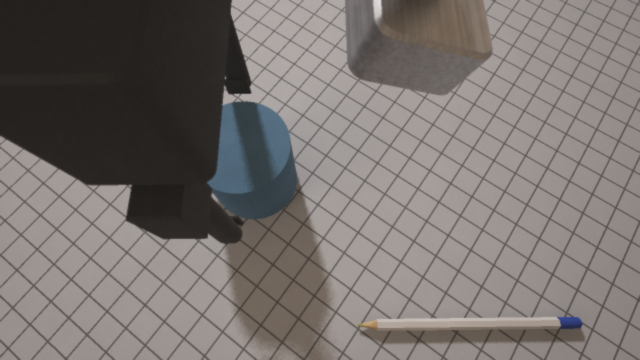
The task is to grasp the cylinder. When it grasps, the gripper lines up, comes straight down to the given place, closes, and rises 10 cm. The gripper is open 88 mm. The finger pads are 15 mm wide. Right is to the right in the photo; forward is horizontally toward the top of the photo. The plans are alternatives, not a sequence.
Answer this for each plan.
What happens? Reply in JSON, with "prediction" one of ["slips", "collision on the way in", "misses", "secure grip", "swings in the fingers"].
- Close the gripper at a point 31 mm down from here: {"prediction": "secure grip"}
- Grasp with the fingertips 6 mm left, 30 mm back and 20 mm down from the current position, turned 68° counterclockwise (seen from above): {"prediction": "slips"}
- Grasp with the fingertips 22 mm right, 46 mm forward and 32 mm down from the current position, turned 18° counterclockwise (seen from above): {"prediction": "collision on the way in"}
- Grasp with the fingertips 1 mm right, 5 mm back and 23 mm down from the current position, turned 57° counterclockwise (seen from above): {"prediction": "secure grip"}
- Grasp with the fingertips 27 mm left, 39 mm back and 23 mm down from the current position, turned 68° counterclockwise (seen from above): {"prediction": "misses"}
